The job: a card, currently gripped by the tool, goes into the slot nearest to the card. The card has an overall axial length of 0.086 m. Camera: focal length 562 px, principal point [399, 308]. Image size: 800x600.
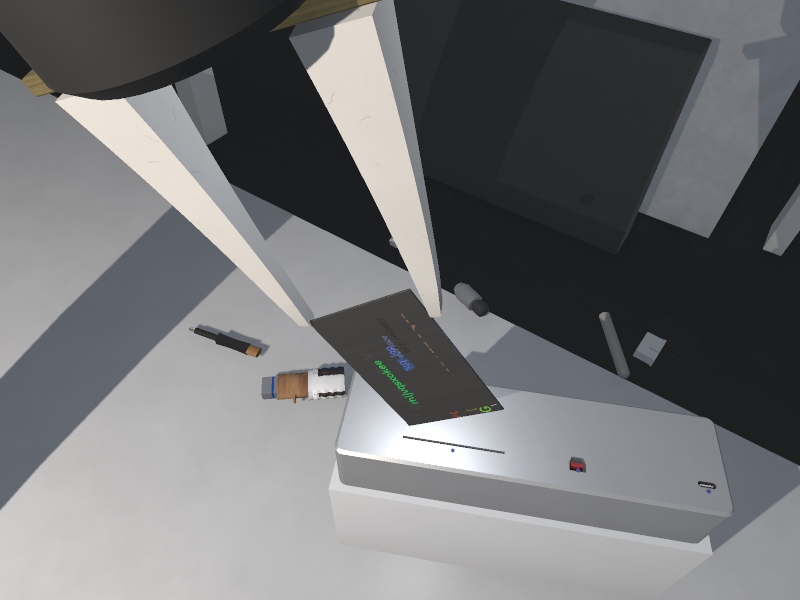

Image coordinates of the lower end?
[454, 417]
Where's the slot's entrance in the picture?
[453, 444]
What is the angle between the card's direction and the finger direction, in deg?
17°
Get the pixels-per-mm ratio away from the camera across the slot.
1.7
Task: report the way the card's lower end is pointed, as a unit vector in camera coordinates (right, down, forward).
[0.53, 0.65, 0.54]
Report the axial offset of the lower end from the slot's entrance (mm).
25 mm
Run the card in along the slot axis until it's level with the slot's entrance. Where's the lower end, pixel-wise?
[450, 441]
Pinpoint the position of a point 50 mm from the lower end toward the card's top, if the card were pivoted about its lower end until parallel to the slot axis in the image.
[465, 359]
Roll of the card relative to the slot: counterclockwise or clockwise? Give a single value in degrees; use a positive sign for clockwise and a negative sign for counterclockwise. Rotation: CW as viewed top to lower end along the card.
1
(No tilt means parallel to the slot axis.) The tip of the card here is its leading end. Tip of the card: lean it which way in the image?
Left
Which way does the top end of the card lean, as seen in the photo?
Left
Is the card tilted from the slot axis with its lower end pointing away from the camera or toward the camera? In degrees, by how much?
Toward, 1°
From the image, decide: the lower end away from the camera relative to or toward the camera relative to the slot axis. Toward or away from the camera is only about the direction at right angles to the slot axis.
Away
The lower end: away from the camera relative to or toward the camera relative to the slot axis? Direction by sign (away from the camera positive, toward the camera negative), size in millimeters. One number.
1
